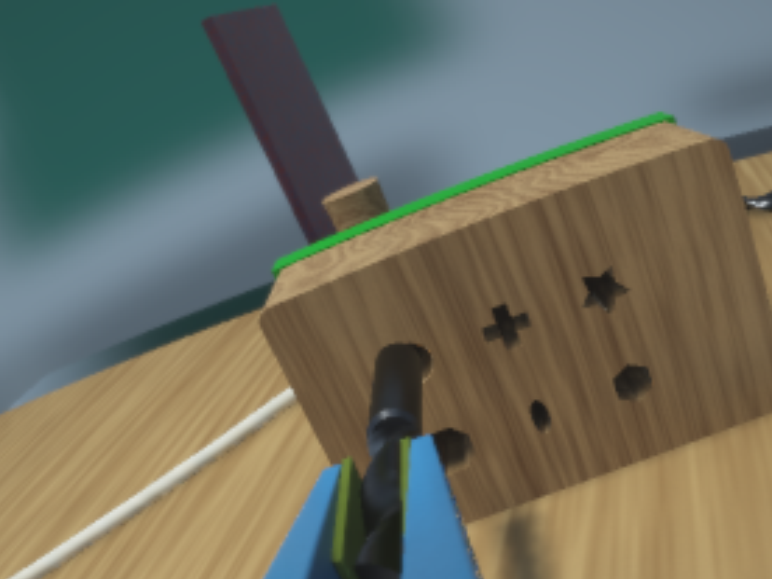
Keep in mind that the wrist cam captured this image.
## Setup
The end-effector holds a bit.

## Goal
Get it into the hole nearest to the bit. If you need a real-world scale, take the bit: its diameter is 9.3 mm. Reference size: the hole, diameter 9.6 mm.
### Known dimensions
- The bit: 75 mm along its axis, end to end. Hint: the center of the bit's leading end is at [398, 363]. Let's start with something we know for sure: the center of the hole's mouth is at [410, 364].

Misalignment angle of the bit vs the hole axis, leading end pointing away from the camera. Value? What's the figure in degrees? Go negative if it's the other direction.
0
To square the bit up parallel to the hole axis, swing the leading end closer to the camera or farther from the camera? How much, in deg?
0 degrees
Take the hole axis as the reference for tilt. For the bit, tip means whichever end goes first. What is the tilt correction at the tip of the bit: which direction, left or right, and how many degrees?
Left, 2°
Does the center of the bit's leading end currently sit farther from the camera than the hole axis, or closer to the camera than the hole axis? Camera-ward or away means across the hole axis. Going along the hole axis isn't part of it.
closer
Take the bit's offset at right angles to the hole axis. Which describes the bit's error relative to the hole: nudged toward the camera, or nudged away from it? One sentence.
It's nudged toward the camera.
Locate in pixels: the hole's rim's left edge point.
[387, 365]
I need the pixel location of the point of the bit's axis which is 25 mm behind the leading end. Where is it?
[395, 414]
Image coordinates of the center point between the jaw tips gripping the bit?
[390, 483]
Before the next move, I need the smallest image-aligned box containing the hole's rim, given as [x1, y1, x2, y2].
[387, 343, 432, 385]
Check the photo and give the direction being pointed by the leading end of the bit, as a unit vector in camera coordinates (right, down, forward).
[0.03, -0.52, 0.86]
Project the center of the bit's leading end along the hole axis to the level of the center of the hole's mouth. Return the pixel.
[397, 347]
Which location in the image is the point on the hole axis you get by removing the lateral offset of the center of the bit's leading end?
[411, 381]
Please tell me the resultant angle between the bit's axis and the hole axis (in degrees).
2
